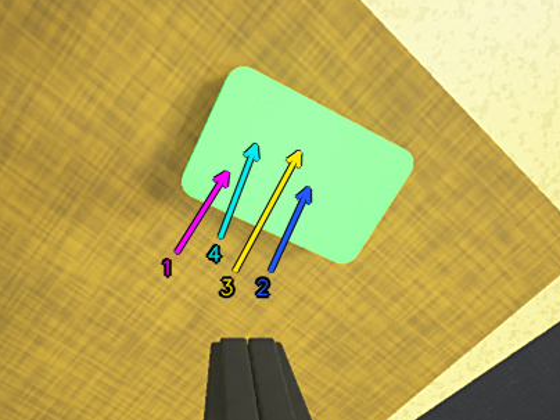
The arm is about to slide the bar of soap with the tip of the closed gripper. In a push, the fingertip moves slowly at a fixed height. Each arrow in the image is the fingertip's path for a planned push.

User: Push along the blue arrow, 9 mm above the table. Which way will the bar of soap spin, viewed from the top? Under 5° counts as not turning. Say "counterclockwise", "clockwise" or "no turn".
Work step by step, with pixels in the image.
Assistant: The push goes from (270, 270) to (308, 189).
In the image, it goes mostly up.
The center of mass is at (291, 168).
The push's line passes right of the center of mass.
Pushing up, right of the center of mass, turns it counterclockwise.
Answer: counterclockwise
